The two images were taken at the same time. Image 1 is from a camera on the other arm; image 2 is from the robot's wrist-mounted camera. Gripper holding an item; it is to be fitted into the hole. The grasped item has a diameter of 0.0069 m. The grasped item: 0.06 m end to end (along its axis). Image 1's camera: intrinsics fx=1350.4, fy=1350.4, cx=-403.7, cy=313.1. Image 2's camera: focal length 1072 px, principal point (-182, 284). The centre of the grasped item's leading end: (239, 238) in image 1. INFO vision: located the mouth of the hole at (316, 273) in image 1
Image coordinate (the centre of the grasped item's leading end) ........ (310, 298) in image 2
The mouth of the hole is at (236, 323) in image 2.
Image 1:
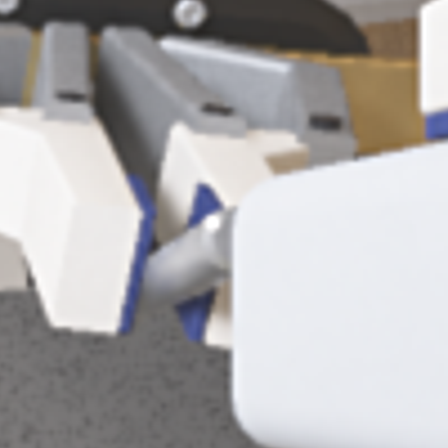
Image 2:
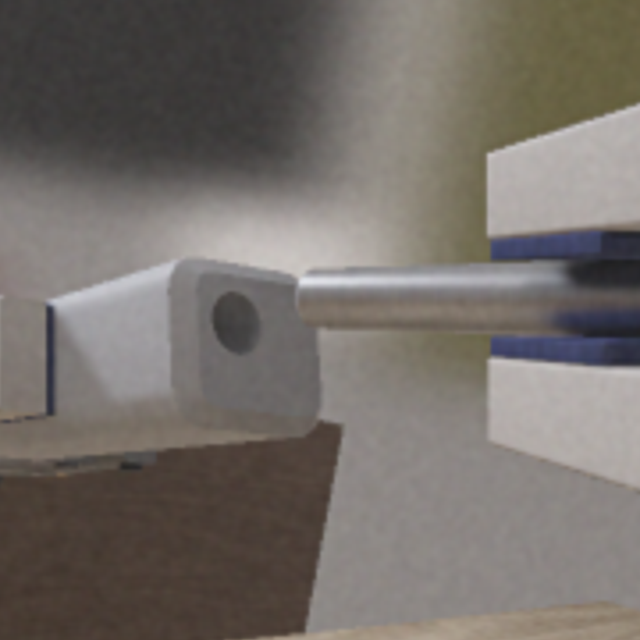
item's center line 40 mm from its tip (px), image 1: (151, 287)
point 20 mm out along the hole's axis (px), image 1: (216, 278)
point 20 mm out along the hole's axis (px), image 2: (370, 293)
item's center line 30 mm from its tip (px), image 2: (606, 298)
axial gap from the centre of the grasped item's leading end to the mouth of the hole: 15 mm
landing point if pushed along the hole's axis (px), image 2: (211, 321)
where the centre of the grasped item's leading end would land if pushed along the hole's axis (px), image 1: (319, 228)
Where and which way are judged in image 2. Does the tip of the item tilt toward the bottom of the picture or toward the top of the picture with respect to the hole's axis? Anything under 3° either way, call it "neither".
up
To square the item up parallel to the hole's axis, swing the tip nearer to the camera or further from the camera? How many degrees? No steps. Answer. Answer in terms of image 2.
further, 3°
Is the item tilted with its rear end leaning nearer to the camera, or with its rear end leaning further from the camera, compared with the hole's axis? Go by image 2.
further
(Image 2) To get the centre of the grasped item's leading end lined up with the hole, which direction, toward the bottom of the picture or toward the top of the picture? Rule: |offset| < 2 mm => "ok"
ok
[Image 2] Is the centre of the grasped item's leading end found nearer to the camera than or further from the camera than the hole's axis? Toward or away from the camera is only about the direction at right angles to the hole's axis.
nearer
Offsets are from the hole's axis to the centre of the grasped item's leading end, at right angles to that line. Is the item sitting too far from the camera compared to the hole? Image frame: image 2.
No
